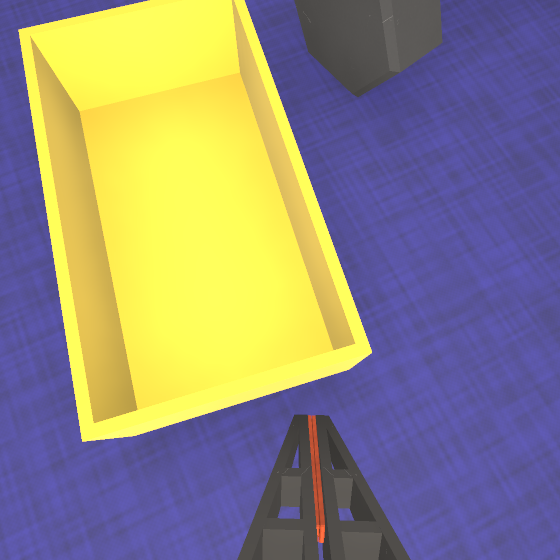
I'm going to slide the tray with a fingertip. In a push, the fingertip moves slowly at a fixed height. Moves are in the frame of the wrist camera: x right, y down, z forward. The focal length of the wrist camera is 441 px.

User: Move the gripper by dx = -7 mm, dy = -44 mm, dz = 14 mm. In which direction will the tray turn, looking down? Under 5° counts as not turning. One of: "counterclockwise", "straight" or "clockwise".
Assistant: counterclockwise

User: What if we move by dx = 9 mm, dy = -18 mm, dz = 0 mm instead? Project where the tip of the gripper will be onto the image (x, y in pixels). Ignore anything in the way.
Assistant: (336, 370)

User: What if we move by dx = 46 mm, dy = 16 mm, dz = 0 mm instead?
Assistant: (447, 469)
